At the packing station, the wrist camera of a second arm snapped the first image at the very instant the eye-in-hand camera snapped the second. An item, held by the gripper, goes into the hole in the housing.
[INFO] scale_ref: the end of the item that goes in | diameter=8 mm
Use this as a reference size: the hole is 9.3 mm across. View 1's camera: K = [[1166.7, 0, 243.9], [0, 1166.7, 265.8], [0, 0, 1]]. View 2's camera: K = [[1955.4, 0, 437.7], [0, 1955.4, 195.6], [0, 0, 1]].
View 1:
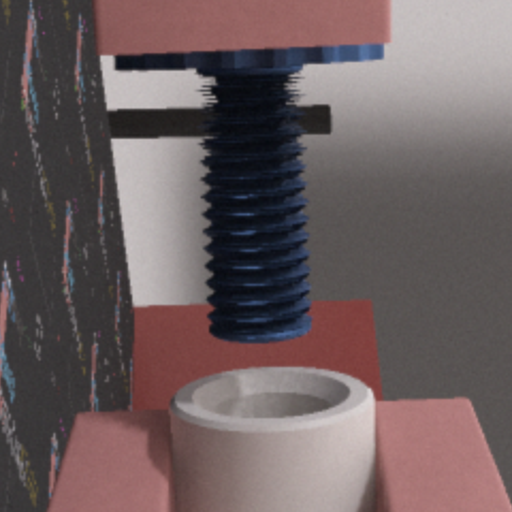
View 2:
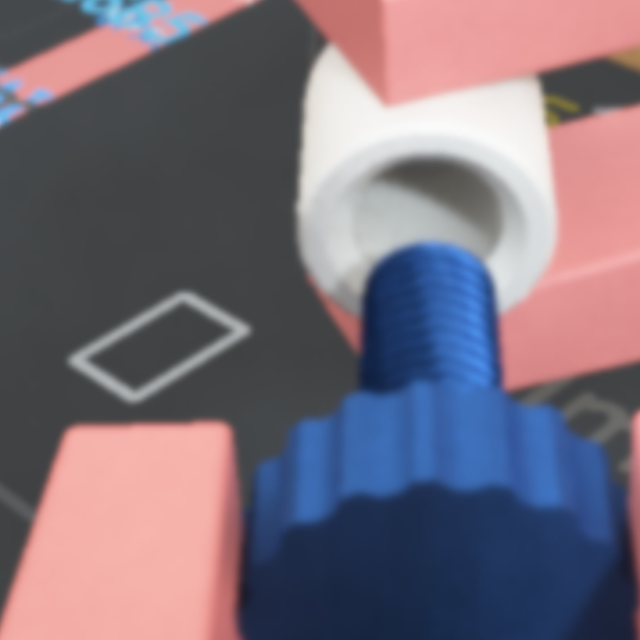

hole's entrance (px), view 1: (271, 393)
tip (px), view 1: (260, 331)
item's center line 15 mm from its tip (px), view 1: (252, 129)
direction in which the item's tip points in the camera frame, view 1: [0.04, 0.98, 0.19]
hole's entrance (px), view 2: (427, 236)
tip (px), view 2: (428, 293)
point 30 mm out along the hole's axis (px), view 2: (437, 605)
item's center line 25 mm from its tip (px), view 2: (438, 612)
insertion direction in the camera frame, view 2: [-0.02, -0.56, 0.83]
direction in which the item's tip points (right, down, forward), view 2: [-0.02, -0.56, 0.83]
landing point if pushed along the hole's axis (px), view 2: (427, 244)
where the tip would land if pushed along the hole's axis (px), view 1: (262, 393)
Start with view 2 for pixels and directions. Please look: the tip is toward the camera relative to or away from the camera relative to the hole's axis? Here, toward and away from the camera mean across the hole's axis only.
away
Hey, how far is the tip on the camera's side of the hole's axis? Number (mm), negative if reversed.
-0.6
